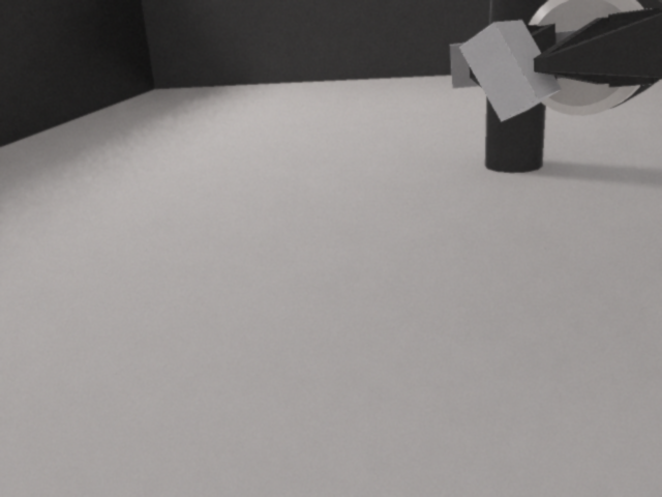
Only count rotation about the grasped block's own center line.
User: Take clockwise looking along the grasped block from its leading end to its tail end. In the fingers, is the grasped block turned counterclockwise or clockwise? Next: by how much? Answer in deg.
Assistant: 27° counterclockwise
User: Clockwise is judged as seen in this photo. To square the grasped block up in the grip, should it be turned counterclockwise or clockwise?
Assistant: Clockwise
